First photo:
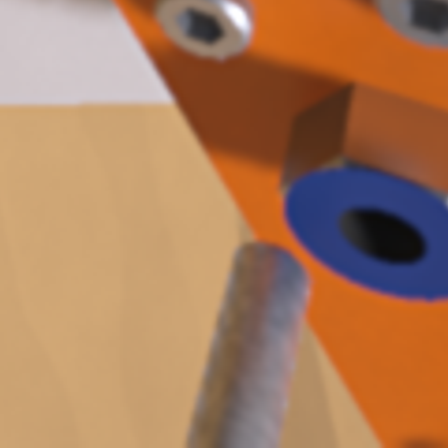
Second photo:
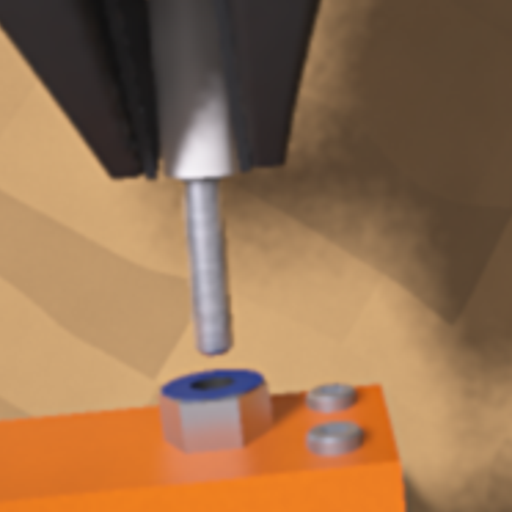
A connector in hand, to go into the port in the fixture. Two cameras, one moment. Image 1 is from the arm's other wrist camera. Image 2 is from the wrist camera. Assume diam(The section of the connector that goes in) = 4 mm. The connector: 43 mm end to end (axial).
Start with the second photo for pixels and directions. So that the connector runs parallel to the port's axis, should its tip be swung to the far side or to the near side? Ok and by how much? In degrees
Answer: Near side, 1°

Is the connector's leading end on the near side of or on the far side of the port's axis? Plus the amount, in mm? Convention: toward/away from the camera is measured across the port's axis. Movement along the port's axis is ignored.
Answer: Far side, 6 mm

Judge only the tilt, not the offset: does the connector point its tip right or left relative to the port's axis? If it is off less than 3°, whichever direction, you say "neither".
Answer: neither

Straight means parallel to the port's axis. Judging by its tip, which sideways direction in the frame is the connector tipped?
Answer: Left
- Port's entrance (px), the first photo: (382, 235)
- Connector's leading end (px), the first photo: (273, 260)
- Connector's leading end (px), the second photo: (214, 352)
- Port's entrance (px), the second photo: (212, 383)
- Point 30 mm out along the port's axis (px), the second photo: (173, 63)
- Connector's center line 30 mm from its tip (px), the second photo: (190, 46)
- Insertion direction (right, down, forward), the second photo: [0.08, 0.97, 0.22]
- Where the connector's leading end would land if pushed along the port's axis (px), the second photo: (216, 367)
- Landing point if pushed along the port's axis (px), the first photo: (279, 232)

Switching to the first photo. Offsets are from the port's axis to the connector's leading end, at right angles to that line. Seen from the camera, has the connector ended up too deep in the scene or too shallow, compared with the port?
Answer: Too deep

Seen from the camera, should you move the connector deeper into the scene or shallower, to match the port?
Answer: Shallower
